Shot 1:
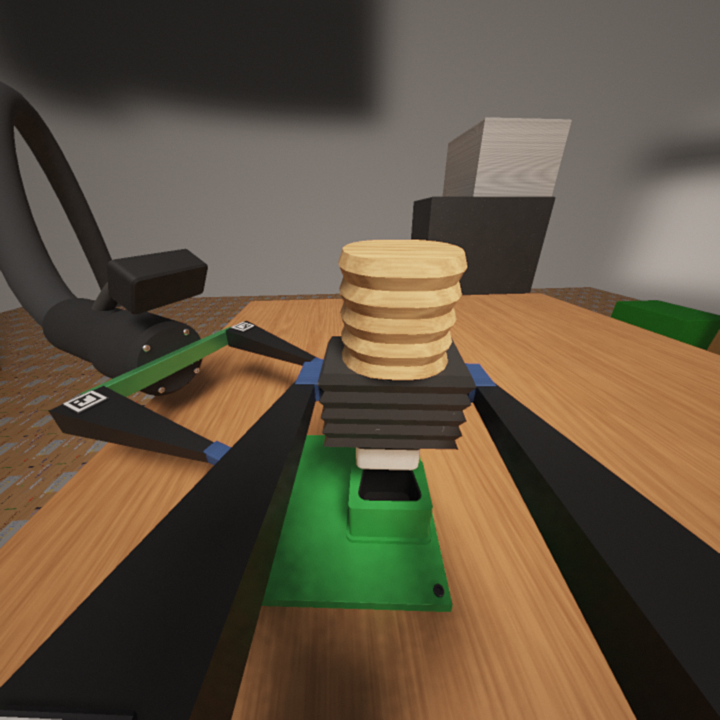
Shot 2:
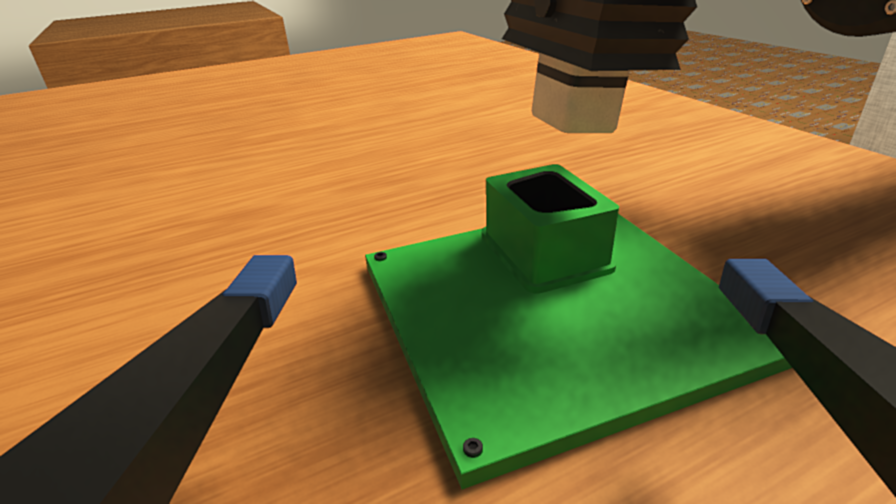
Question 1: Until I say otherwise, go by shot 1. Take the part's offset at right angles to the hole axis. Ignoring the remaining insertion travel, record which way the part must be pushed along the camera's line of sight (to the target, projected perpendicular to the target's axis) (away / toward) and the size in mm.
Away, 5.3 mm

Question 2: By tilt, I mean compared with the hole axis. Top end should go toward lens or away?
away

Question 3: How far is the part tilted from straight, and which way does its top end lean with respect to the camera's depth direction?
6 degrees, top end toward the camera

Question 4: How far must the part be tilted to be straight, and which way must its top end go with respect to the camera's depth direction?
6 degrees, top end away from the camera

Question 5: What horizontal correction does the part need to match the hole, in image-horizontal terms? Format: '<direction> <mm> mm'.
right 2.4 mm

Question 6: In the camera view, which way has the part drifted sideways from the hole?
To the left

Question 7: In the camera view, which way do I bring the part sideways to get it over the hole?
To the right
